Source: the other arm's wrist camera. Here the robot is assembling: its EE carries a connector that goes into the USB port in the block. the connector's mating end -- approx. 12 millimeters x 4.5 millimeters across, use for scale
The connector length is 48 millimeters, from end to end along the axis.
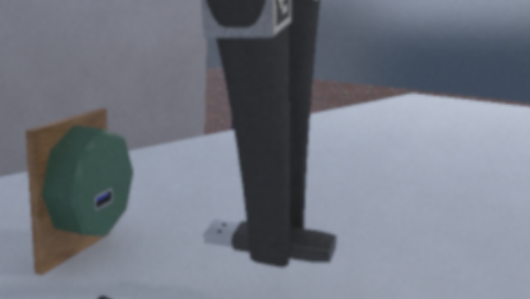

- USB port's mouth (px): [103, 199]
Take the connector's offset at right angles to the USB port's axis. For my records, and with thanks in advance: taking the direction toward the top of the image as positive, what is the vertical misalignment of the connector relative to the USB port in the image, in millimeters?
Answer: -5.0 mm
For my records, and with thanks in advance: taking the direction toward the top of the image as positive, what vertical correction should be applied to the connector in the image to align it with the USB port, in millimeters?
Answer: +5.0 mm
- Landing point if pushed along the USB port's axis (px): [103, 210]
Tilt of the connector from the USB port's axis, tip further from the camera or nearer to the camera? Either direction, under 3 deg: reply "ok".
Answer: ok
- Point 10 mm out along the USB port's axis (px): [122, 202]
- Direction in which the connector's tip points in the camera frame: [-0.86, -0.10, 0.50]
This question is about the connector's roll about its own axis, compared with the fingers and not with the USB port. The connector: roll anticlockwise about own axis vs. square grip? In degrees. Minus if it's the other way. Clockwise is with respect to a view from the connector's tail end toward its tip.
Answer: 0
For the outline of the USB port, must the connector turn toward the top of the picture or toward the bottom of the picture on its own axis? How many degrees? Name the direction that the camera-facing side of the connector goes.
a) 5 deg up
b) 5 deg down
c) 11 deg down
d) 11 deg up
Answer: d
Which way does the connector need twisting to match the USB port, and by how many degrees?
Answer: Clockwise, 11°
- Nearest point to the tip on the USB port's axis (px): [209, 218]
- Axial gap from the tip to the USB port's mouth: 50.9 mm
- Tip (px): [208, 230]
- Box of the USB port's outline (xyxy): [95, 190, 111, 208]
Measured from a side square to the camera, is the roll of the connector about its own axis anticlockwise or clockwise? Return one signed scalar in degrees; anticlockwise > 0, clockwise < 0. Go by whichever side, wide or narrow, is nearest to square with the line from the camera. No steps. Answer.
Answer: 33
